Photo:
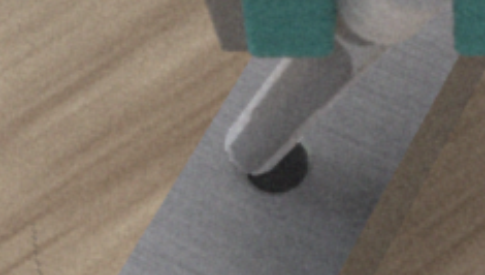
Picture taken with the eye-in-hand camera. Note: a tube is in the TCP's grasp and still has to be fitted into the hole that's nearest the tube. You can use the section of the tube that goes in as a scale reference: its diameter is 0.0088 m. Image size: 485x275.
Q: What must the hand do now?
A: Tilt the tube's top 16° left and 11° farther from the camera, pivoting on its bottom. Move the tube 3.2 mm right and 1.8 mm closer to the camera. Then guide it straight in.
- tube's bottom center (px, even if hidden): (251,148)
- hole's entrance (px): (276,161)
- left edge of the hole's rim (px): (245,169)
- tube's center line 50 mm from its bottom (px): (347,37)
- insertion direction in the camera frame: [0.00, 0.33, 0.95]
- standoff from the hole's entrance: 3.3 mm
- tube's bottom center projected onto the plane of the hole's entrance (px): (253,156)
